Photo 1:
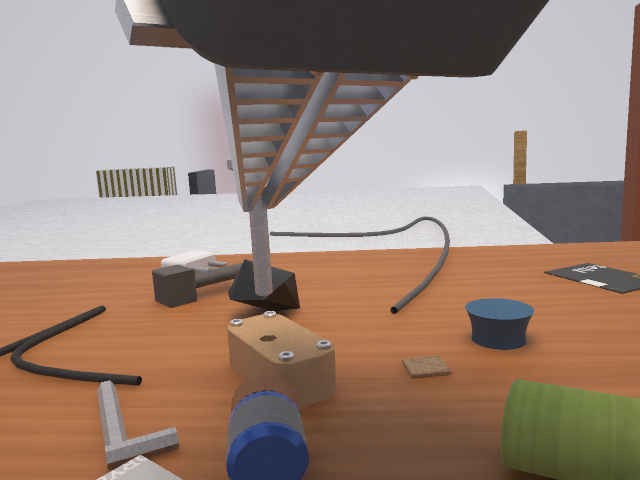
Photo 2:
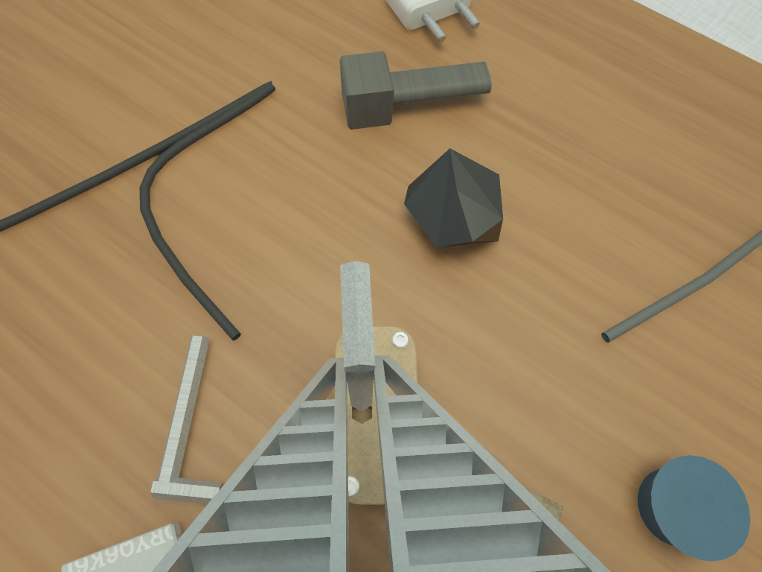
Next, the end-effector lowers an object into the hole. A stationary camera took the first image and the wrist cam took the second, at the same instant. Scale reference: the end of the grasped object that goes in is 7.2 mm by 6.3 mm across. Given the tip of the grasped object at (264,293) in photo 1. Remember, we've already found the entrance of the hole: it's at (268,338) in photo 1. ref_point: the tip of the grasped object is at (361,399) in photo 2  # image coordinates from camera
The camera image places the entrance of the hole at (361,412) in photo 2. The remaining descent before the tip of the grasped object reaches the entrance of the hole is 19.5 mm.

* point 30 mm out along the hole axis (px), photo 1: (263,269)
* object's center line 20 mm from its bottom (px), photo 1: (260,246)
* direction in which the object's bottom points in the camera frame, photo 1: [0.05, 0.98, 0.19]
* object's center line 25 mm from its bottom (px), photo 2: (360,381)
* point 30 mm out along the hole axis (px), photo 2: (361,394)
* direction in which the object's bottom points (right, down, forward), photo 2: [-0.03, 0.37, 0.93]
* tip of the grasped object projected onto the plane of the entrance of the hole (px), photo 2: (361,410)
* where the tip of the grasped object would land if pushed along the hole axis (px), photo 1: (267,337)
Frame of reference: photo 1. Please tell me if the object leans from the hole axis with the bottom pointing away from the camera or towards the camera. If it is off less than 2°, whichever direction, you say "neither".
neither
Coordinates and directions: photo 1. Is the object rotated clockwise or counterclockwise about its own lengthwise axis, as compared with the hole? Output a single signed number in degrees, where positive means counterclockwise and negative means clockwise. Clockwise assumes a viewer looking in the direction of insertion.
+3
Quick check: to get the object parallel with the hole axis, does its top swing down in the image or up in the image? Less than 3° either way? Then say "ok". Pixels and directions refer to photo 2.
ok
